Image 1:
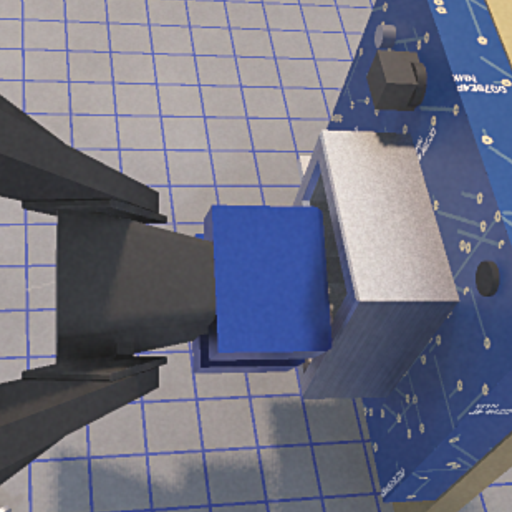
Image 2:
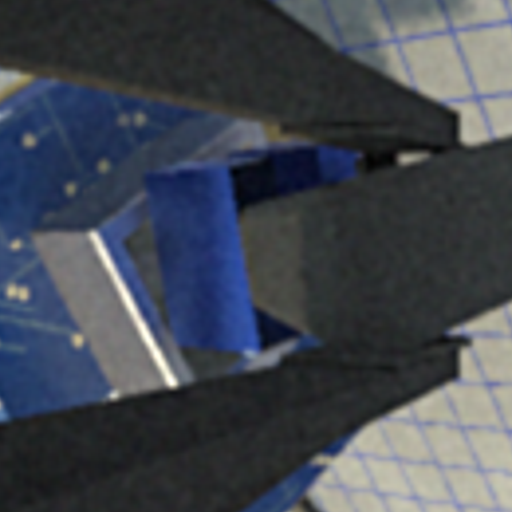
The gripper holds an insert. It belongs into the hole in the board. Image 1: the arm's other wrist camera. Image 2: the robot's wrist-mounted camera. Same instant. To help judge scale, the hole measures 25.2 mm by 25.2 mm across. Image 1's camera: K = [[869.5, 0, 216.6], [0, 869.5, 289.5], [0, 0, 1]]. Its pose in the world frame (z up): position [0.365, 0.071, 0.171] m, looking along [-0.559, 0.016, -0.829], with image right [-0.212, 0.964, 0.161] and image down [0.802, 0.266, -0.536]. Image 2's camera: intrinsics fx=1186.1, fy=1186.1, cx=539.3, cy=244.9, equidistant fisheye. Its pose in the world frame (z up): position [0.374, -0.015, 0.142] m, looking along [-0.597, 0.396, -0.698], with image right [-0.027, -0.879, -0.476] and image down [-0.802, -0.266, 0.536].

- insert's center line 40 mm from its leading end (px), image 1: (70,294)
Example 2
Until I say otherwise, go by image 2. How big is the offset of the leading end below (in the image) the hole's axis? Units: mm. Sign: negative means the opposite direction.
-4.3
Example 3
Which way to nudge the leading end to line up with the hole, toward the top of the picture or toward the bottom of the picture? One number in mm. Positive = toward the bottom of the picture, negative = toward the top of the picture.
4.3
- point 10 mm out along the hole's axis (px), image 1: (255,269)
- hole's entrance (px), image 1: (310,269)
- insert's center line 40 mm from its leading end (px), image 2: (439,239)
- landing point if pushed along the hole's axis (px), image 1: (315,294)
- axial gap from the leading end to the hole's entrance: 1.5 mm
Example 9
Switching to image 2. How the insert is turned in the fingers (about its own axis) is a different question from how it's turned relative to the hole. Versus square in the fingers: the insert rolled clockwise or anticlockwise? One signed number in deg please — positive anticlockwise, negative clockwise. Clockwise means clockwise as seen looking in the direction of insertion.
13
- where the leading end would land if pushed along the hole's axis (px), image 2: (211,240)
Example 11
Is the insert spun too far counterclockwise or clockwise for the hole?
Clockwise
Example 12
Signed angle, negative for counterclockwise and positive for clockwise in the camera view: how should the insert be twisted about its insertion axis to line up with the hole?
-19°
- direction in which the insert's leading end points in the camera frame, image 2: [-0.83, 0.00, 0.56]
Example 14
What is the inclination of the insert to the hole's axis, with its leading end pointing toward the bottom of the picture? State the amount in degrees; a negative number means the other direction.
0
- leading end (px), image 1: (307,294)
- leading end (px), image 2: (218,240)
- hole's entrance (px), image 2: (227,270)
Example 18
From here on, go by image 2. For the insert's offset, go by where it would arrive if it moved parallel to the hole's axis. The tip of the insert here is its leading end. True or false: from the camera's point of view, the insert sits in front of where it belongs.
True
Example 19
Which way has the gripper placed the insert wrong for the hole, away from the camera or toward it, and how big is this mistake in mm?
Toward the camera, 3.0 mm.
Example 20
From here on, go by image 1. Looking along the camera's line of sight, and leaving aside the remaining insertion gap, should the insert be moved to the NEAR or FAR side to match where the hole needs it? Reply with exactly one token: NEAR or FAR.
FAR
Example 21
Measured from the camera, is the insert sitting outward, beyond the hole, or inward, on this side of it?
Inward
